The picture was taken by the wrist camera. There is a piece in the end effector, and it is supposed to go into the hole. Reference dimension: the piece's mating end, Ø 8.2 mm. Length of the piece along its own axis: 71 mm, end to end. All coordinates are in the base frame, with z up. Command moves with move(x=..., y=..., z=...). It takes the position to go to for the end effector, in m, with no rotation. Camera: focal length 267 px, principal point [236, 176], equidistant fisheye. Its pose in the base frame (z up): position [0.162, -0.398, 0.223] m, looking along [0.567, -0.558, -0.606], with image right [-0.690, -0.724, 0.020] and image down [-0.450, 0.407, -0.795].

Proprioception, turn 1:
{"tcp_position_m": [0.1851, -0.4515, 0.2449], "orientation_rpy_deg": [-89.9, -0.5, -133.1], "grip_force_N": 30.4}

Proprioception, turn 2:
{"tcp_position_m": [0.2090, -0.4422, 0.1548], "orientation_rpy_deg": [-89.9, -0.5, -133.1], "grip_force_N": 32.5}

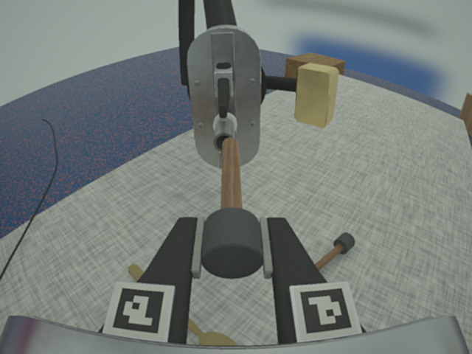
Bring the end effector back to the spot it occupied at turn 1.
move(x=0.1851, y=-0.4515, z=0.2449)

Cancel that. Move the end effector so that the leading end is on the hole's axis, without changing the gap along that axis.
move(x=0.2112, y=-0.4396, z=0.1523)
